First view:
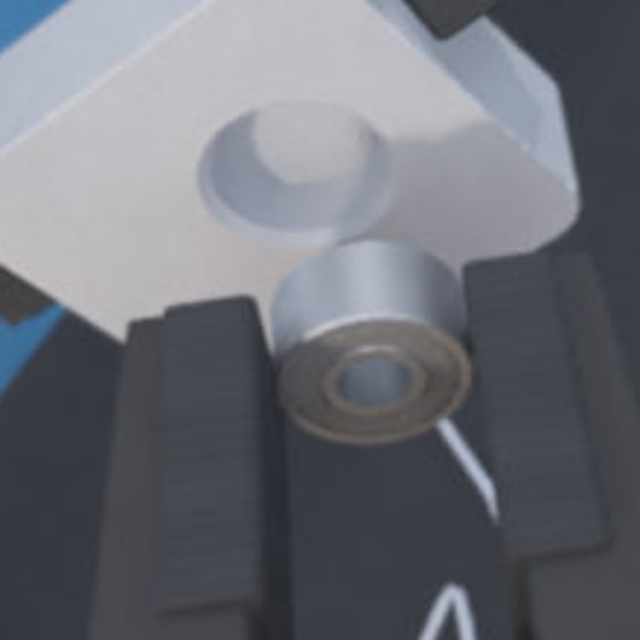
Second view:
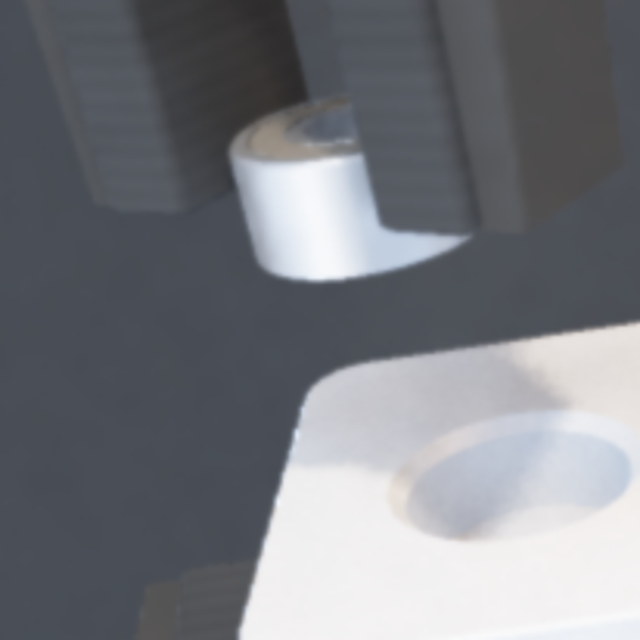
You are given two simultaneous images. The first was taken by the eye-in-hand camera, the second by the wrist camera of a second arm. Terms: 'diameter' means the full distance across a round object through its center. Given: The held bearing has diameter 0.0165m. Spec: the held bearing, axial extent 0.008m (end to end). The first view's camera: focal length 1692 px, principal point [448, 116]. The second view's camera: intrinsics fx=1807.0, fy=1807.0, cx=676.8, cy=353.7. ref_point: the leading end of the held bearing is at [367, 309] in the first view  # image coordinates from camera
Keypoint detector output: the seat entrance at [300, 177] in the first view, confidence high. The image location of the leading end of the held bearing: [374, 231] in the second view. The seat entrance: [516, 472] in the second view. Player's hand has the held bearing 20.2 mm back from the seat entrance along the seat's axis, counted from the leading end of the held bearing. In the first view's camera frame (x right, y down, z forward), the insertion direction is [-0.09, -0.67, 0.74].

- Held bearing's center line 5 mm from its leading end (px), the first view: [372, 354]
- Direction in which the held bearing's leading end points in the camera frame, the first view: [-0.11, -0.67, 0.74]
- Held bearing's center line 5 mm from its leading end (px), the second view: [358, 163]
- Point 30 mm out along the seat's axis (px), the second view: [441, 85]
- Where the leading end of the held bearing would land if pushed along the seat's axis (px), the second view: [428, 481]
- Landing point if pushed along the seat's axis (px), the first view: [357, 145]
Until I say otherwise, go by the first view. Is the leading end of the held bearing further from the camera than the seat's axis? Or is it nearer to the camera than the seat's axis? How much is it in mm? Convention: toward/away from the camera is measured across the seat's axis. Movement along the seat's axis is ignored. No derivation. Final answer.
3.8 mm nearer
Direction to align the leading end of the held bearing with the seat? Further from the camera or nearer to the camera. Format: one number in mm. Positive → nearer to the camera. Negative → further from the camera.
-3.8
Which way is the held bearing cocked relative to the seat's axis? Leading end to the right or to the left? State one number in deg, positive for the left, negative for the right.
1
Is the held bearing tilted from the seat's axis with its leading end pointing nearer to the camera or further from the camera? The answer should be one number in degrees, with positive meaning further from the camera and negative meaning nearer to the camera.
0
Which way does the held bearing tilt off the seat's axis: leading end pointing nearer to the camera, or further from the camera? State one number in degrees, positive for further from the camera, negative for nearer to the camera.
0
